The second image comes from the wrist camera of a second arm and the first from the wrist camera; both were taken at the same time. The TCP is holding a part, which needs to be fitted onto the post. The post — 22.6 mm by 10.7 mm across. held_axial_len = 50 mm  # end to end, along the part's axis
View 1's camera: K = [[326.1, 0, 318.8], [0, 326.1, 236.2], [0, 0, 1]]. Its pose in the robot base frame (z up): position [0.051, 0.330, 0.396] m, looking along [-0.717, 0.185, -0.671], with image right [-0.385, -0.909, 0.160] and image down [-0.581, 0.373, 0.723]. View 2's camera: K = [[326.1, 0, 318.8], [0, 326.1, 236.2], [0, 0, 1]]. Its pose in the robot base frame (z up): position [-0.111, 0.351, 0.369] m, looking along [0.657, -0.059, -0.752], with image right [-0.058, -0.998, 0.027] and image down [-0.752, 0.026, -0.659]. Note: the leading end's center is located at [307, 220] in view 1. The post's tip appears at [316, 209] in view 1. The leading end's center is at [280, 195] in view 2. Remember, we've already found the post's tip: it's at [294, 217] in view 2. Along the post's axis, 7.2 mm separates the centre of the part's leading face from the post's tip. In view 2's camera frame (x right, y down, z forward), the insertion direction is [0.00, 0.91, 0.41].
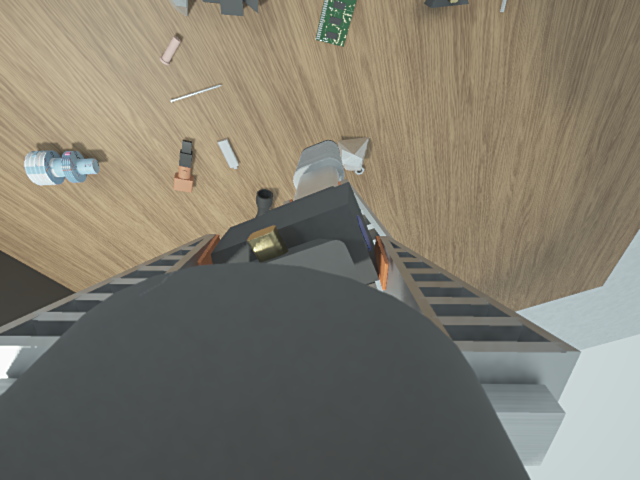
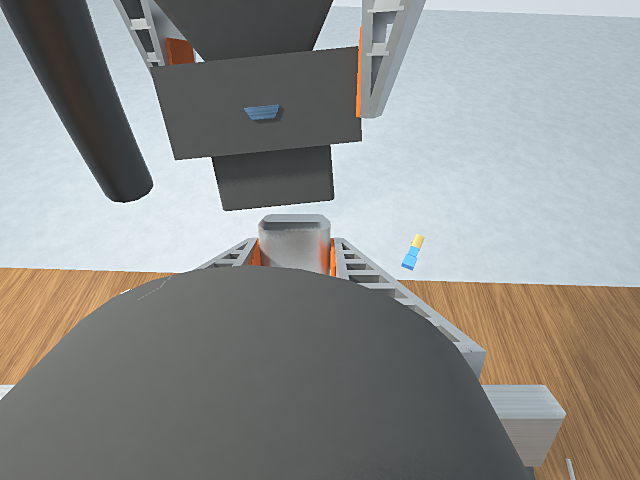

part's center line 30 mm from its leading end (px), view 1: [295, 257]
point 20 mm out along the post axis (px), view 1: [315, 228]
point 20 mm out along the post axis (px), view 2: [292, 152]
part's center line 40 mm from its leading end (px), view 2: [258, 42]
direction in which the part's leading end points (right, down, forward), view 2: [0.09, 0.91, 0.41]
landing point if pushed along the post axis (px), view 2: [282, 218]
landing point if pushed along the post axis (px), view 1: [308, 213]
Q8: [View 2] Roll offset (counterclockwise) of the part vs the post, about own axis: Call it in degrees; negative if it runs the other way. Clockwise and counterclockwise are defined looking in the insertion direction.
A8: +2.5
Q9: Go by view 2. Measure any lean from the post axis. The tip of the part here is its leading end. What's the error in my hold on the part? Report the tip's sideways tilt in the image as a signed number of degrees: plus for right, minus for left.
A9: 5.3°
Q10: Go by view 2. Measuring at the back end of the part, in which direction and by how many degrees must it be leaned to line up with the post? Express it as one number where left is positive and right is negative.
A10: -5.3°
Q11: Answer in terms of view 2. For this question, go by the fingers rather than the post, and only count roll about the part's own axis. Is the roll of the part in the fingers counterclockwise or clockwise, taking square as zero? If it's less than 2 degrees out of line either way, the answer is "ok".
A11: counterclockwise
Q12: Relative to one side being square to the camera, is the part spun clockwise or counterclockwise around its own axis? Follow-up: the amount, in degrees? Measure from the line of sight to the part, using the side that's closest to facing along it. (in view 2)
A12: clockwise, 6.0 degrees
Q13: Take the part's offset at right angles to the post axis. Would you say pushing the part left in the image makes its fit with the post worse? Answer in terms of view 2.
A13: Yes
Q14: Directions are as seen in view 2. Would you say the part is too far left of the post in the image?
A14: Yes
